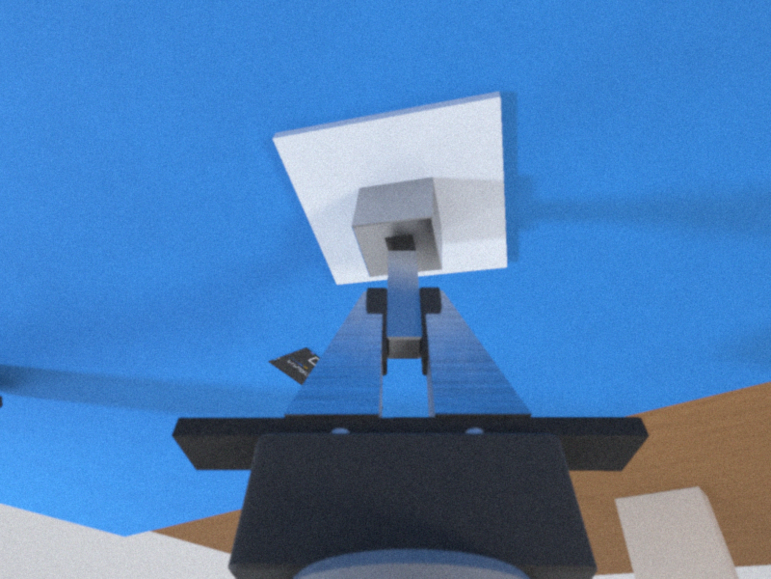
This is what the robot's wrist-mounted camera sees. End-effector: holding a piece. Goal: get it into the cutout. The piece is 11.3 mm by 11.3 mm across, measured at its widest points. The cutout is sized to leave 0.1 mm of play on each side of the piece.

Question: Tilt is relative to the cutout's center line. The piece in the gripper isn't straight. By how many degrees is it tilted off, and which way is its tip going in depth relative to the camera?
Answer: 4°, tip away from the camera
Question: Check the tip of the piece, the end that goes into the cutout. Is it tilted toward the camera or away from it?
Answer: Away from it
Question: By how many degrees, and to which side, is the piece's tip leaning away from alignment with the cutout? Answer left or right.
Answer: 4 degrees, left
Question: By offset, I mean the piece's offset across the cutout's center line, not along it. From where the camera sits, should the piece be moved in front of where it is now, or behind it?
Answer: in front
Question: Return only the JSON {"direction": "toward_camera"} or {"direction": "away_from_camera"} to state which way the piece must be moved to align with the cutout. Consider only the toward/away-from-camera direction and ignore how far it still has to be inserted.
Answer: {"direction": "toward_camera"}
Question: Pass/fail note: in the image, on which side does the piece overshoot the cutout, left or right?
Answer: Right
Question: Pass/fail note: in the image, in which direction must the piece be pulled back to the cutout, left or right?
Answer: Left
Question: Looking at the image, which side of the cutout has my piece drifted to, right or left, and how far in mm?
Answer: Right, 1 mm
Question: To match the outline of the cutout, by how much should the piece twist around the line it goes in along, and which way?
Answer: Anticlockwise, 12°.
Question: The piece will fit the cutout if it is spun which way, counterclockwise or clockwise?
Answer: counterclockwise
